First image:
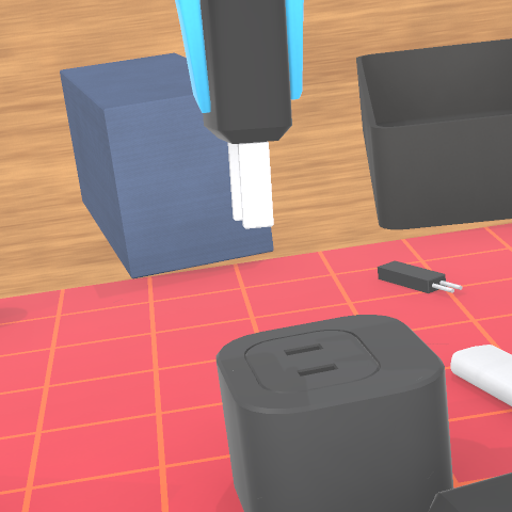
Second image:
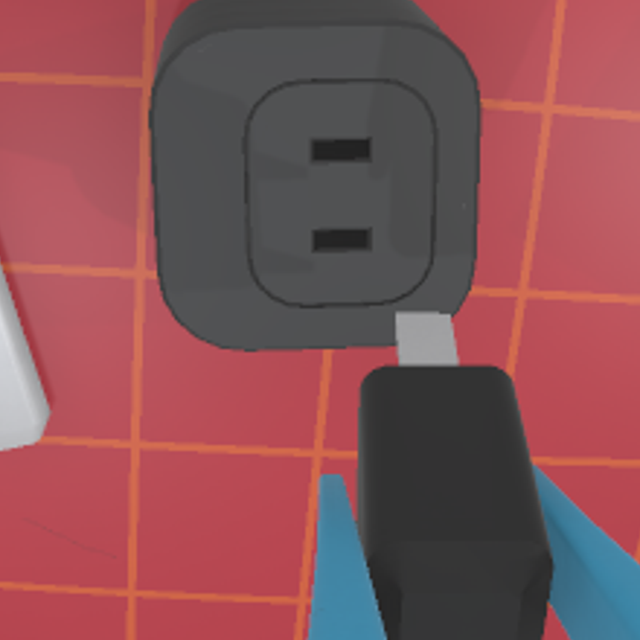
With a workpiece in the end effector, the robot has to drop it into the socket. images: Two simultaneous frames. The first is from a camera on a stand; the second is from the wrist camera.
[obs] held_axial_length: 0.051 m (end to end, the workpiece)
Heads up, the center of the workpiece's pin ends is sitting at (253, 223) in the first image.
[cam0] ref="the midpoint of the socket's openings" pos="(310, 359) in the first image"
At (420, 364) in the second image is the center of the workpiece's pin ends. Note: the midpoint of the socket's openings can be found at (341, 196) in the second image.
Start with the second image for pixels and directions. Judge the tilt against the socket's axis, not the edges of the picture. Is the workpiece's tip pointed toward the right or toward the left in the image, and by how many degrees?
Toward the right, 6°

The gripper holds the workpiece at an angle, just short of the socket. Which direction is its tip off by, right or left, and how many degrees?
Right, 6 degrees

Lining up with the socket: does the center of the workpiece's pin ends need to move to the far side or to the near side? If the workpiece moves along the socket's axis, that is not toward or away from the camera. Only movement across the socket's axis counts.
near side

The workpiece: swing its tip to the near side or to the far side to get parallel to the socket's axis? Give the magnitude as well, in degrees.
4° to the far side

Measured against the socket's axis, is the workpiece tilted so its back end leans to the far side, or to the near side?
far side

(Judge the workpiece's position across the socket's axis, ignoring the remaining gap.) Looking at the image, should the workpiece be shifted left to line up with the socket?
Yes
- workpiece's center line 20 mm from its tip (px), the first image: (246, 129)
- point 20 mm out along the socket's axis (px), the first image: (300, 271)
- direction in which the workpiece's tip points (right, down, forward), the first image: [0.06, 0.97, 0.22]
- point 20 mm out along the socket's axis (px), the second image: (356, 246)
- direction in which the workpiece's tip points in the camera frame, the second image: [0.07, -0.47, 0.88]
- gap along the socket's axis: 29 mm
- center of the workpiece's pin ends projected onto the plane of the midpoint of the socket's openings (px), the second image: (390, 276)
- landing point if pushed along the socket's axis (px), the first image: (268, 346)

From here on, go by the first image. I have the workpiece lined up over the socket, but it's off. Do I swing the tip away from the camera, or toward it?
Away from the camera.

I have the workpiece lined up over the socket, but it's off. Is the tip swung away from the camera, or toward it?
Toward the camera.
